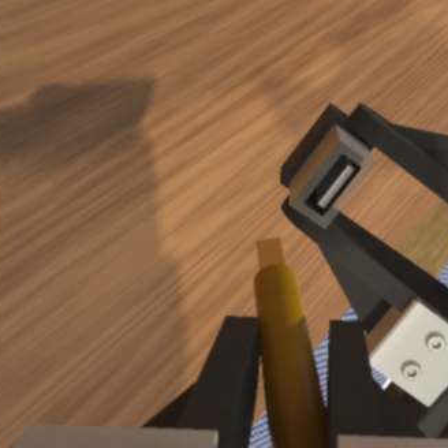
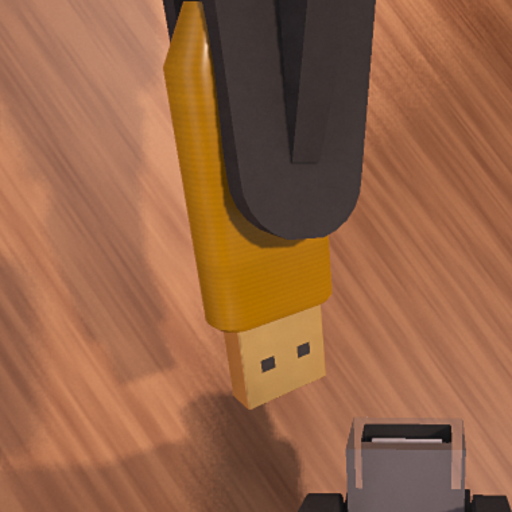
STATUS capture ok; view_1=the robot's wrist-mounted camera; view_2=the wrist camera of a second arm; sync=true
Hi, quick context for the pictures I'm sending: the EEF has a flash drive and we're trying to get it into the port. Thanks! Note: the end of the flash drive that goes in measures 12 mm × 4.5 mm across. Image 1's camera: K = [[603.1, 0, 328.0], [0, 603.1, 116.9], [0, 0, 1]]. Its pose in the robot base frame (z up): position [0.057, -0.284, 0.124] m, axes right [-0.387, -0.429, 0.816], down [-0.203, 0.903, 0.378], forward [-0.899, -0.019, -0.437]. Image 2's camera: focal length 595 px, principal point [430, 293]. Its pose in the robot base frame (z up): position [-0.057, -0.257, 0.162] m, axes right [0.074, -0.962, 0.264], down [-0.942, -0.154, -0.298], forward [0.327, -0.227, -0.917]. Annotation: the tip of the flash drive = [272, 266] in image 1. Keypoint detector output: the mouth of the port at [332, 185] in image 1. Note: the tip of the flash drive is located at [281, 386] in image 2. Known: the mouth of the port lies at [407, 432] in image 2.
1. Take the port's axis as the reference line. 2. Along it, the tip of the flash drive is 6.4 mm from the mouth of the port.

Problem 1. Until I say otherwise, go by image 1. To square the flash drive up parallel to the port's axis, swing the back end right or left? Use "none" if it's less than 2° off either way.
left
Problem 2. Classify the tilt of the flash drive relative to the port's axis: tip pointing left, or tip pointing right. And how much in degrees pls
6° left
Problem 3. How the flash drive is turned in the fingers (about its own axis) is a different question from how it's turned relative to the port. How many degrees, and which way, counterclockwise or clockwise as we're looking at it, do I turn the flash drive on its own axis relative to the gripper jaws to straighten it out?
9 degrees clockwise
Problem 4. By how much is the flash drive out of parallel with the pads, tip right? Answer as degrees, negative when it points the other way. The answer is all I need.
-10
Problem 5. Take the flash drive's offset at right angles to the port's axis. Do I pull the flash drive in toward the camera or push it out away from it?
Pull it in toward the camera, 13 mm.
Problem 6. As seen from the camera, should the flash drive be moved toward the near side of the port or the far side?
near
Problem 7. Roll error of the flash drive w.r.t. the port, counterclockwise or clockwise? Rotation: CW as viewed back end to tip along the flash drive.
counterclockwise
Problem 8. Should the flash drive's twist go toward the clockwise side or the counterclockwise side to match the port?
clockwise
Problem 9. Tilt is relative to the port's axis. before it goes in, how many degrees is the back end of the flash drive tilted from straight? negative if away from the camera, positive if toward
-5°
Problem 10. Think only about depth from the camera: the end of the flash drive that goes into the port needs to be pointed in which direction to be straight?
Away from the camera
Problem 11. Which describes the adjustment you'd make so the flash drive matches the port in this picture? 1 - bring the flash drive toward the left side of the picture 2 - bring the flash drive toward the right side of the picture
2
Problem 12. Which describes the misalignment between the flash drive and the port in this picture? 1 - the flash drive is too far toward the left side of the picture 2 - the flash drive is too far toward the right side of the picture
1
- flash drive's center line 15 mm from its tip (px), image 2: [270, 287]
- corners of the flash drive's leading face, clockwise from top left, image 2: [232, 396], [309, 363], [327, 376], [249, 411]
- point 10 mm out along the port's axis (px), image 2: [406, 367]
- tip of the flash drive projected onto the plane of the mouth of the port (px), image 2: [284, 427]
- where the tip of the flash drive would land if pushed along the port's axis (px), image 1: [273, 250]
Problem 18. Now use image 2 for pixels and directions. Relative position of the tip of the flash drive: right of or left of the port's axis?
left
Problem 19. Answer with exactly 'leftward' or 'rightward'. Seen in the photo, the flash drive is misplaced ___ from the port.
leftward
